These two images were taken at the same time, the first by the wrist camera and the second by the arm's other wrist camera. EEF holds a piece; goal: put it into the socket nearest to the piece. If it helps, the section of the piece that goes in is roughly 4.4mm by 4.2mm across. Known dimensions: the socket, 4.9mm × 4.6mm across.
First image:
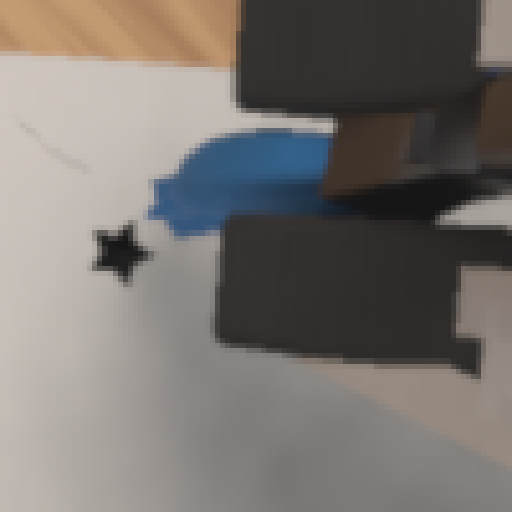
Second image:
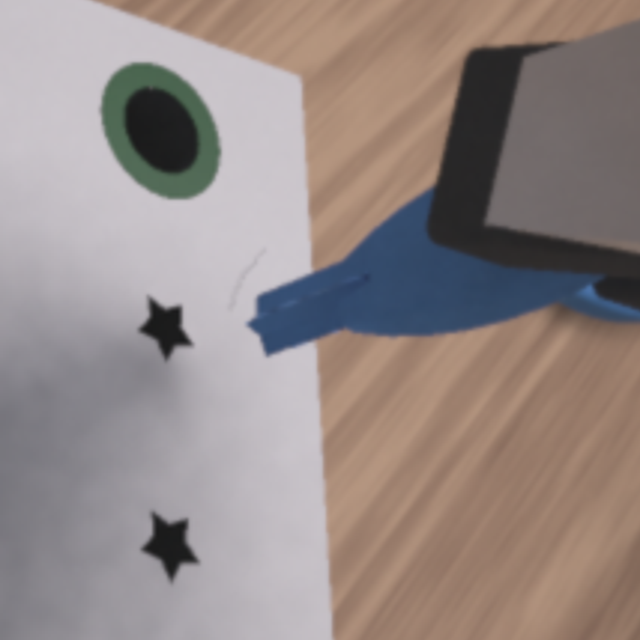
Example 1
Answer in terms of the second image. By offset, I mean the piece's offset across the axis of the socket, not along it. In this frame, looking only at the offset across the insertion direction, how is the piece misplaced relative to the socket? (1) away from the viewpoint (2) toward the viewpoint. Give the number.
1
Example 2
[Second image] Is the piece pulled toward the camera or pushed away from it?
pushed
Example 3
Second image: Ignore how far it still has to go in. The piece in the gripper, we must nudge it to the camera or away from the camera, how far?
To the camera, 2 mm.
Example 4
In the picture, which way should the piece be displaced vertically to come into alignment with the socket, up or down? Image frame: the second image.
Up
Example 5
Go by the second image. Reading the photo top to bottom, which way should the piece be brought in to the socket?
Toward the top
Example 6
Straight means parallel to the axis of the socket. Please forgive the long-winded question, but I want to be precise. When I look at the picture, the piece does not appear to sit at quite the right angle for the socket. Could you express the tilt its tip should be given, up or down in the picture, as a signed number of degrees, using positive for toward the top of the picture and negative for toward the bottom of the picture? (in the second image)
-2.3°
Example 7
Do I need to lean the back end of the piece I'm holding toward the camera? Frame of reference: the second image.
Yes.
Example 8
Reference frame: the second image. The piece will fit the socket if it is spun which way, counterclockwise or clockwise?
counterclockwise
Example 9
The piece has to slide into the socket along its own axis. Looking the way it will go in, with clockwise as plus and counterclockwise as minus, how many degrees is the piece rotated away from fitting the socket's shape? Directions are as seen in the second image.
+9.4°
